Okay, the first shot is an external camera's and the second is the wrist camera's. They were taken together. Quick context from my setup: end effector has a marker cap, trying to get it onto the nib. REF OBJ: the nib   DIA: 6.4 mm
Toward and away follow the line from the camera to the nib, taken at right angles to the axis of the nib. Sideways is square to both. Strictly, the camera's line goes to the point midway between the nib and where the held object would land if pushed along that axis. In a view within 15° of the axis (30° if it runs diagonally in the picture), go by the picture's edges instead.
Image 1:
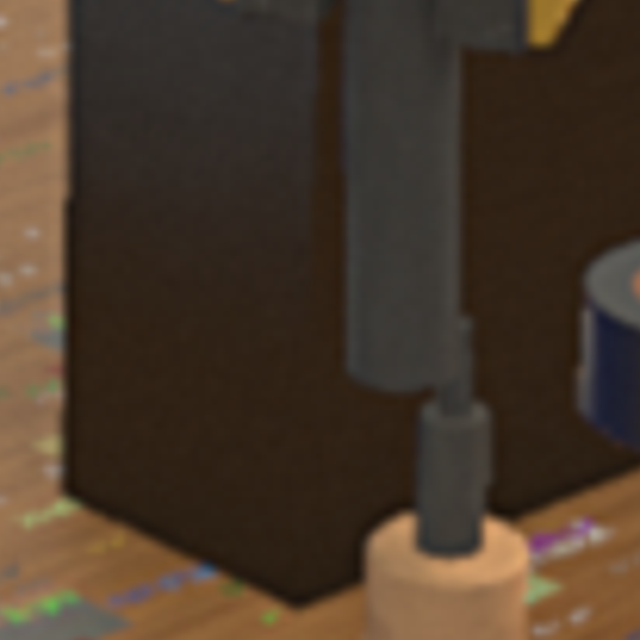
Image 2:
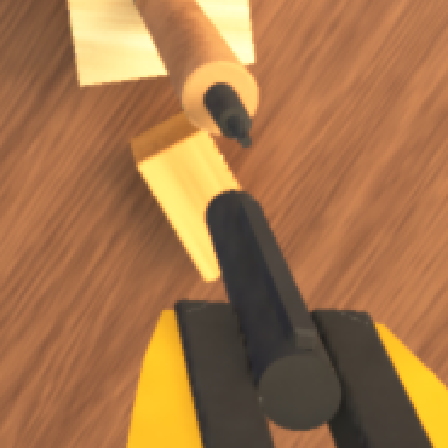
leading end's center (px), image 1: x=403, y=371
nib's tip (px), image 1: x=458, y=323
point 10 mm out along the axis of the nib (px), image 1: x=463, y=215
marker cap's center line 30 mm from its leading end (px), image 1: x=401, y=30
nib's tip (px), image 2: x=246, y=142
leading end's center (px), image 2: x=233, y=215
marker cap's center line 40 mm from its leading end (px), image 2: x=284, y=353
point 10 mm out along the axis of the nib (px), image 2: x=260, y=167
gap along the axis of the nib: 0 mm
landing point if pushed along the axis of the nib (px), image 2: x=232, y=214
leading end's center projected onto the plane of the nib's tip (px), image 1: x=403, y=376

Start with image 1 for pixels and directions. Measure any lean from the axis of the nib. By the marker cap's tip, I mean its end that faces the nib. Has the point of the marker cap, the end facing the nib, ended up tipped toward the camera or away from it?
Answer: Toward the camera

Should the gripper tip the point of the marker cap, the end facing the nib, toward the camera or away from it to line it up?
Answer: Away from it

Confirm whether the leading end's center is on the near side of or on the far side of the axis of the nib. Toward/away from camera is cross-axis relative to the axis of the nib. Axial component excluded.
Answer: near side

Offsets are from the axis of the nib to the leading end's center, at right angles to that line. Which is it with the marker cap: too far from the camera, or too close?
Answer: Too close to the camera, 12 mm.

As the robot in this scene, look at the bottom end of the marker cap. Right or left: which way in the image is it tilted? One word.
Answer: right

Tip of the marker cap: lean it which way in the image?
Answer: Left
